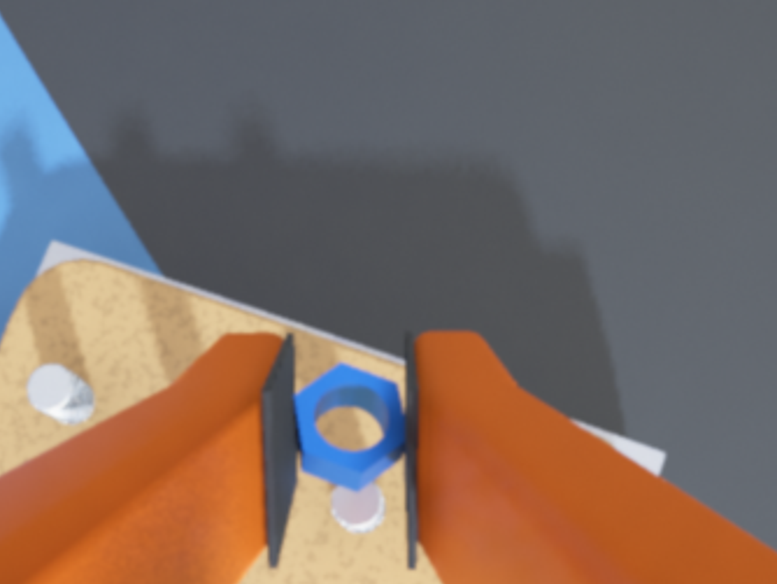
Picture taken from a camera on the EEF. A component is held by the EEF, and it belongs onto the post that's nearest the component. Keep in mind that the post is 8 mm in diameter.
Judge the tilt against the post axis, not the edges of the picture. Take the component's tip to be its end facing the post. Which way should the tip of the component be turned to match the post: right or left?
Right
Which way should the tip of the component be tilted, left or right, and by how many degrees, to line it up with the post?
Right, 8 degrees
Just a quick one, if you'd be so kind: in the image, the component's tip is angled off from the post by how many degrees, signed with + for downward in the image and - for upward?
+14°
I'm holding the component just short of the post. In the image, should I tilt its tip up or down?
Up
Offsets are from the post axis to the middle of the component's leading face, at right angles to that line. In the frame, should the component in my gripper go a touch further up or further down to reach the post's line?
down
